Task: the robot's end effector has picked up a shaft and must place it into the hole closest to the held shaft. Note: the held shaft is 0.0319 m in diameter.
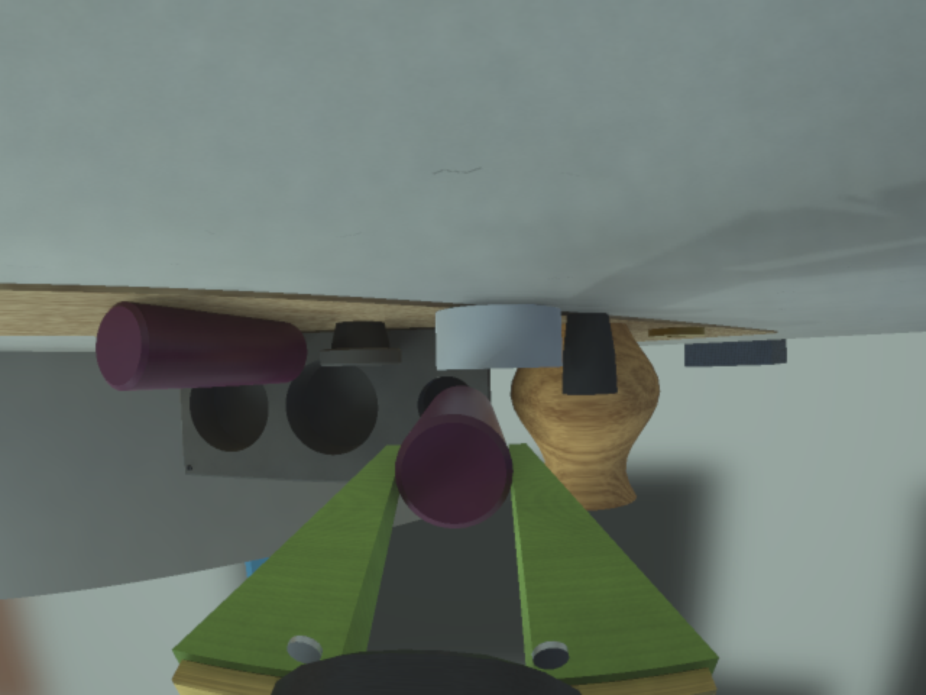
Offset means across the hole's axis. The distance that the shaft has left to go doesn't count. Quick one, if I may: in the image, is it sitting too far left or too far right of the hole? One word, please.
right
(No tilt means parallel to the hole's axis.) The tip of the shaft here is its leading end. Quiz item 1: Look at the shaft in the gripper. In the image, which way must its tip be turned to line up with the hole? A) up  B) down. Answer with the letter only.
B
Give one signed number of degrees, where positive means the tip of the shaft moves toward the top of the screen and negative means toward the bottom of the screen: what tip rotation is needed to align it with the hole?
-2
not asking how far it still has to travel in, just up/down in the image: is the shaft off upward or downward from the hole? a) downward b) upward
a
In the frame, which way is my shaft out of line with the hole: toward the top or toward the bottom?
bottom
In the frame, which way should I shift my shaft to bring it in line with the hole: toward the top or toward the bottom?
top
